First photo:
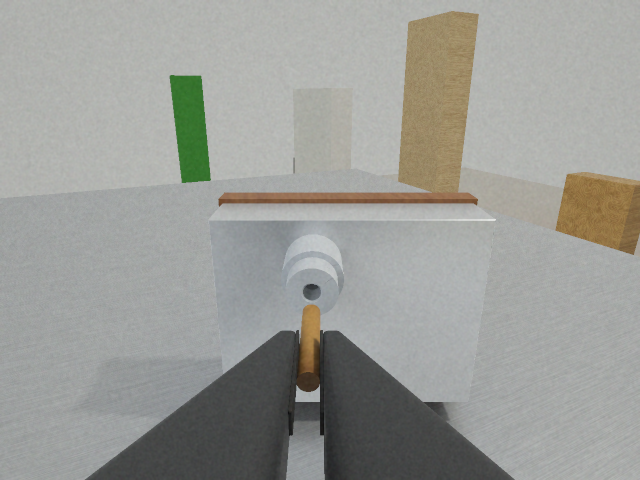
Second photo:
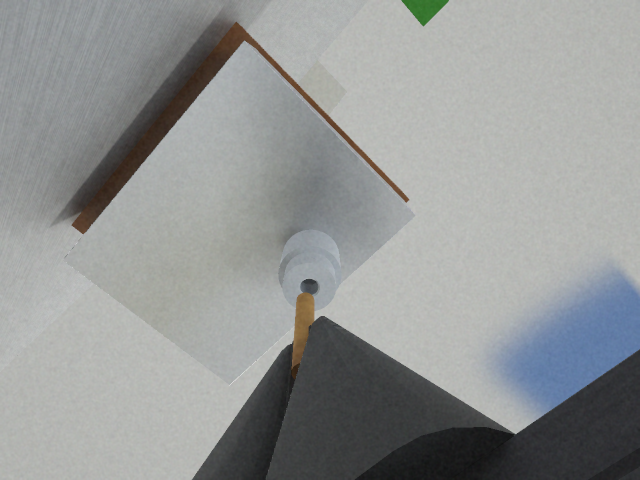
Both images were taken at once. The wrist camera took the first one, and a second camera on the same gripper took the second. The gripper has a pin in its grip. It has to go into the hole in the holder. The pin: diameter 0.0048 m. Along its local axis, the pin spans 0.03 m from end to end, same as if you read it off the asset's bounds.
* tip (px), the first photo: (311, 312)
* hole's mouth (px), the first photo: (312, 293)
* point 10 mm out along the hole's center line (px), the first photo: (311, 310)
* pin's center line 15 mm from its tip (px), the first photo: (310, 342)
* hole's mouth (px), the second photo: (309, 287)
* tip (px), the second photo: (305, 300)
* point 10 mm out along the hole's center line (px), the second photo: (308, 304)
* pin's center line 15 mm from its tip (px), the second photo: (304, 331)
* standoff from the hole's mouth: 9.3 mm
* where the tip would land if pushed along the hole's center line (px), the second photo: (306, 285)
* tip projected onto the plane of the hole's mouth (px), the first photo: (312, 296)
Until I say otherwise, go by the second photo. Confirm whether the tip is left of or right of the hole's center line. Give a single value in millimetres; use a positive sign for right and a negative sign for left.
-0.9
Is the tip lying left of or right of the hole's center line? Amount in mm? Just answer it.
0.9 mm left
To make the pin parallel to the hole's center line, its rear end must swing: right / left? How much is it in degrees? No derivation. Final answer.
1° left
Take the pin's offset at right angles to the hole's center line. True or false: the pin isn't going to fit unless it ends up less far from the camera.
False
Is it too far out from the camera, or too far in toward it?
Too far in toward the camera, 0.7 mm.
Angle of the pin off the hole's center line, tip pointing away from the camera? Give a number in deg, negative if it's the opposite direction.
-1
